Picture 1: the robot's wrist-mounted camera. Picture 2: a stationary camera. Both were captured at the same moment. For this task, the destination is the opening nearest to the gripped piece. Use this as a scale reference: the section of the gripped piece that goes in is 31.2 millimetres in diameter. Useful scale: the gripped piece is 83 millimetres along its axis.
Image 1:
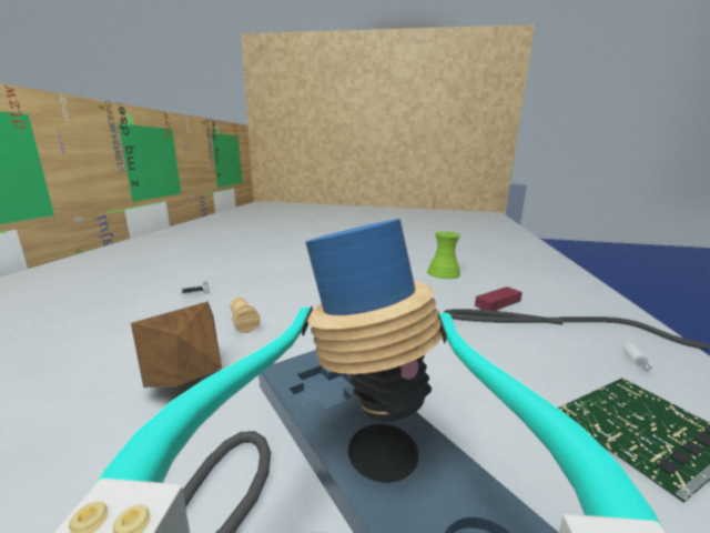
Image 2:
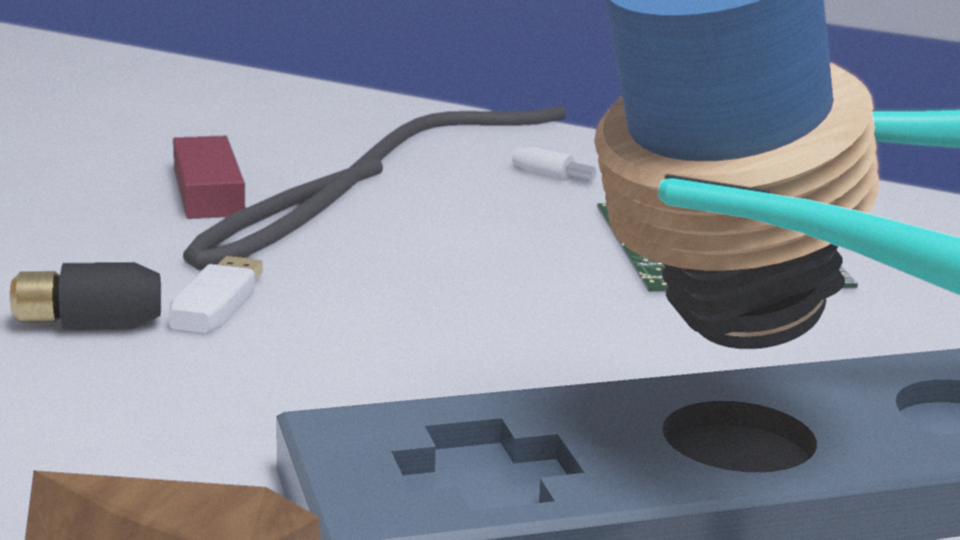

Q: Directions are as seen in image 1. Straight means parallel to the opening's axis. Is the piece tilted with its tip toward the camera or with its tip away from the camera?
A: It's tilted 8° with its tip toward the camera.
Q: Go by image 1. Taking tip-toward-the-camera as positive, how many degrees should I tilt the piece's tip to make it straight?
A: -8 degrees
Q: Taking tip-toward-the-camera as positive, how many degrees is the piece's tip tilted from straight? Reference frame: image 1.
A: 8 degrees
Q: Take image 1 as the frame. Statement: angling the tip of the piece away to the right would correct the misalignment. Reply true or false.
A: false
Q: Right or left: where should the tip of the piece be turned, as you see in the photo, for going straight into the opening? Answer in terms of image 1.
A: left
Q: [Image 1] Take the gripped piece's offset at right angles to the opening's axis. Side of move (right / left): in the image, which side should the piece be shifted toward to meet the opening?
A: Left
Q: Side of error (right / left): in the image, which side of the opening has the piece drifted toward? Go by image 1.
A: Right
